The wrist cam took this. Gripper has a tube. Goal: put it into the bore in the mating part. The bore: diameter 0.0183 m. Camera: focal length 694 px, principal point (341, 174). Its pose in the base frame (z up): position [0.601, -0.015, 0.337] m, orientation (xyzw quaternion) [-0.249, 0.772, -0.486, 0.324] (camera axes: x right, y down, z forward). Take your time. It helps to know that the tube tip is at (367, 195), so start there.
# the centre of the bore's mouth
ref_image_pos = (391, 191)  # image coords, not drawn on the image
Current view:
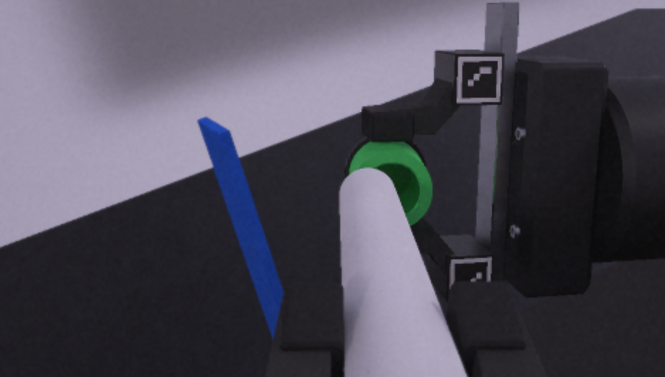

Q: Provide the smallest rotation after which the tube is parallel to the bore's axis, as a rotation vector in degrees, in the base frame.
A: [-1, -1, 0]
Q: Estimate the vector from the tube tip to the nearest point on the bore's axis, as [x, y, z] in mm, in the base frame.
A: [-5.3, -5.8, -1.6]
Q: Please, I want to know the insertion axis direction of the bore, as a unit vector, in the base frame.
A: [0.75, -0.66, -0.10]
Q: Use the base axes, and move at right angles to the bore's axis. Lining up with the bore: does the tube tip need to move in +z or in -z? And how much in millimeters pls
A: -z, 1.6 mm
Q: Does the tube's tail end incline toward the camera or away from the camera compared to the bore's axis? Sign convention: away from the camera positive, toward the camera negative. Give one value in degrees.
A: -1.3
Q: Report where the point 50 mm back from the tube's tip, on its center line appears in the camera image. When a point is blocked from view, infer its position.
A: (376, 242)
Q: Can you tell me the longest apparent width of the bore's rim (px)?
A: 57 px
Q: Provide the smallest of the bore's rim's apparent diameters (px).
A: 54 px
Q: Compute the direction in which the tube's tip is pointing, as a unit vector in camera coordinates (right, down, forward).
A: [-0.01, -0.20, 0.98]
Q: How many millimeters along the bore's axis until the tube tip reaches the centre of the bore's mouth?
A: 3.3 mm
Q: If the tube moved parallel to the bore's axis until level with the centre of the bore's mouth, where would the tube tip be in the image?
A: (367, 193)
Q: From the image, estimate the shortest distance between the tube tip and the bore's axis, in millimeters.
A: 8.0 mm
